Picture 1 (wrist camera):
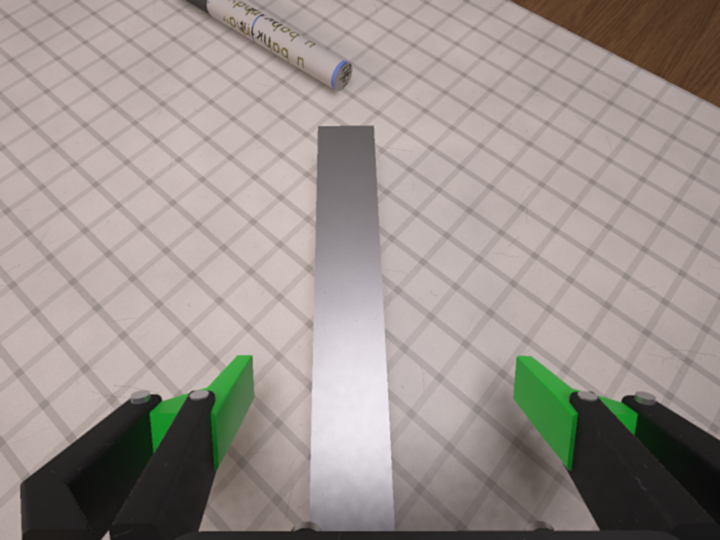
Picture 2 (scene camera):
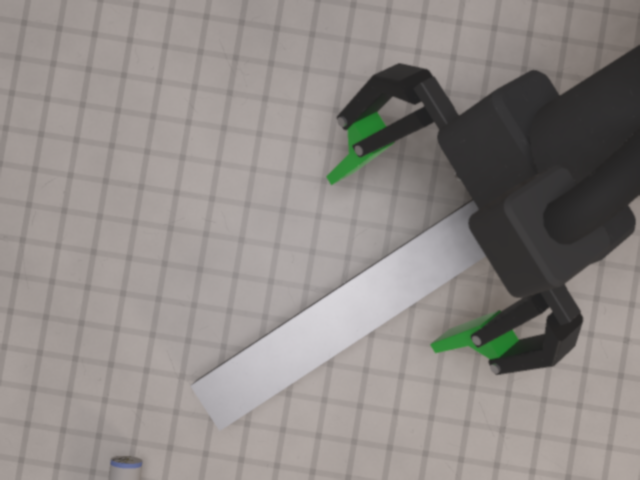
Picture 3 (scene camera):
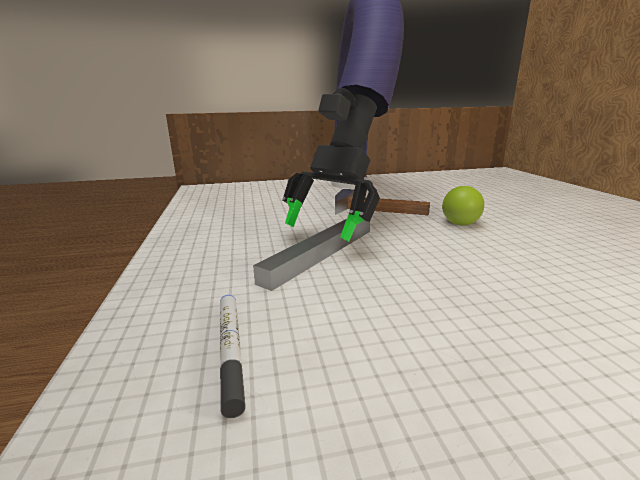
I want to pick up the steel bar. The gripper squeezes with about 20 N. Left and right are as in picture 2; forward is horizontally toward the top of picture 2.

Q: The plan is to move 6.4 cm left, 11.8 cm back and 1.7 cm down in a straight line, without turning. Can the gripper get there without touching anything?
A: No.
